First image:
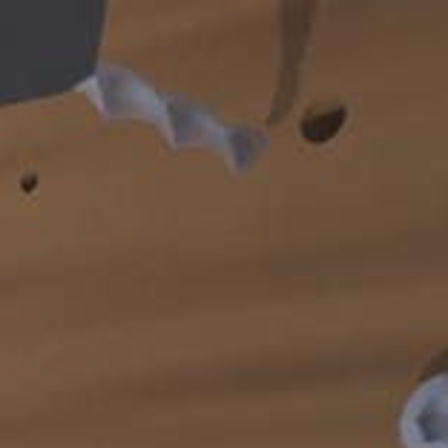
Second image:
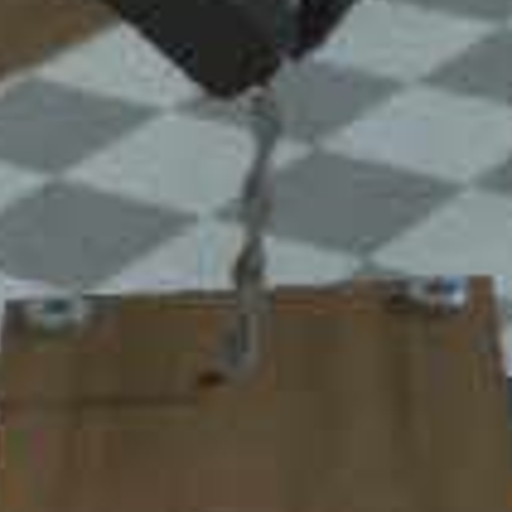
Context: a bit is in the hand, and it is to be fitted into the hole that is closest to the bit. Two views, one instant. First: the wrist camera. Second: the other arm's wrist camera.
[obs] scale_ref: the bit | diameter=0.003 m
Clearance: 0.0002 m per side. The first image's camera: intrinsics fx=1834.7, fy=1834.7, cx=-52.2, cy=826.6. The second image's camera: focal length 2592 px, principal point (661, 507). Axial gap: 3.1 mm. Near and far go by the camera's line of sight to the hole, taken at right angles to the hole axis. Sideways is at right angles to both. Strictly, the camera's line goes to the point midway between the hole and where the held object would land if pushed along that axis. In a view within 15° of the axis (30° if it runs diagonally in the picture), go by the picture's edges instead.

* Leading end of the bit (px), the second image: (238, 366)
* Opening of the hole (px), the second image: (206, 380)
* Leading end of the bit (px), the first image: (250, 154)
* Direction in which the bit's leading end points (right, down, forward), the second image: [-0.18, 0.86, 0.47]
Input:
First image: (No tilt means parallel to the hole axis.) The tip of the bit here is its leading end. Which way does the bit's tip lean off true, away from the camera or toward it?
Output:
Away
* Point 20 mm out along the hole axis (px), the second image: (187, 182)
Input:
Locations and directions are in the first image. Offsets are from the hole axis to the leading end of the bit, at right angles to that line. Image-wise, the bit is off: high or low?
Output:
Low
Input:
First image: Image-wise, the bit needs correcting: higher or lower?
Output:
Higher
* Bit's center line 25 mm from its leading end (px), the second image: (268, 108)
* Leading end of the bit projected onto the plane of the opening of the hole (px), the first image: (275, 173)
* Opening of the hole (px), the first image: (323, 118)
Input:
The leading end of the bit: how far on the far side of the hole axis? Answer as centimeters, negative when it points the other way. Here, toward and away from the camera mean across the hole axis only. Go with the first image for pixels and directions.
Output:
0.1
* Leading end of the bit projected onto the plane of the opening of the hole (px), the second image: (241, 395)
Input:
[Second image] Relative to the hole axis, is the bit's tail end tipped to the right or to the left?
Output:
Right
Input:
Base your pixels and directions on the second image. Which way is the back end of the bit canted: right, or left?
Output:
It's canted right.
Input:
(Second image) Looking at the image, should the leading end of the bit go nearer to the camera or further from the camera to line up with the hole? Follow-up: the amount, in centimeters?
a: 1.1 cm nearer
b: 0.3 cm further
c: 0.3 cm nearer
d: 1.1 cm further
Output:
b
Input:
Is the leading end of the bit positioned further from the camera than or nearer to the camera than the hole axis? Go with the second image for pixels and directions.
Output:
Nearer
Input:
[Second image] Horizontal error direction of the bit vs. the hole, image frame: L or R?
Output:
R
